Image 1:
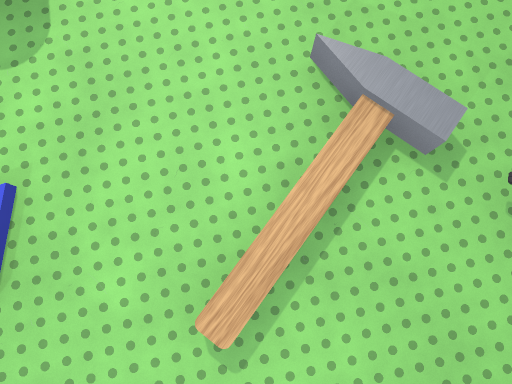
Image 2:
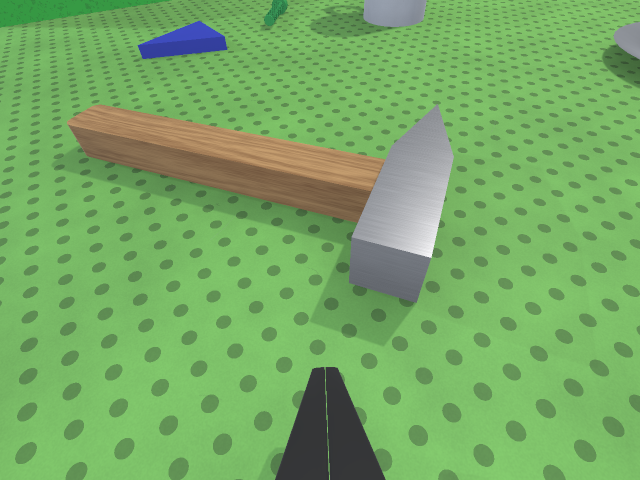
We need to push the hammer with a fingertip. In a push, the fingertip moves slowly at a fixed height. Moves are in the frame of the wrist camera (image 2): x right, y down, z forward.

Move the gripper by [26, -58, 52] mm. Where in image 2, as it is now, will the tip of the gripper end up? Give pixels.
[379, 208]

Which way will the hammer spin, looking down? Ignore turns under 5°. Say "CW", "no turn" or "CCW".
no turn

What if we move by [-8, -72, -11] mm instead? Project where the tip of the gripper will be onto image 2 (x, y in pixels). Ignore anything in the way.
[299, 141]
